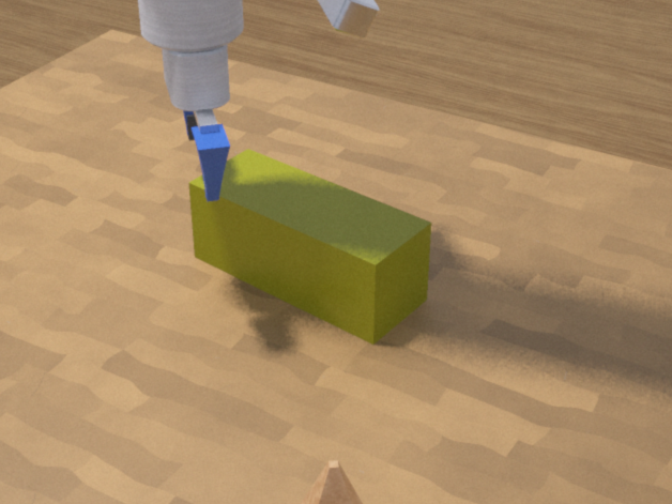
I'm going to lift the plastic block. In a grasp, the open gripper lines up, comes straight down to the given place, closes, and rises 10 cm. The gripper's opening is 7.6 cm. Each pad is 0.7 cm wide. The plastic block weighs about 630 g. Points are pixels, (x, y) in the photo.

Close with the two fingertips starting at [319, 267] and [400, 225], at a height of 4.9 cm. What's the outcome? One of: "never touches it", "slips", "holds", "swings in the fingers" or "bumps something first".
swings in the fingers
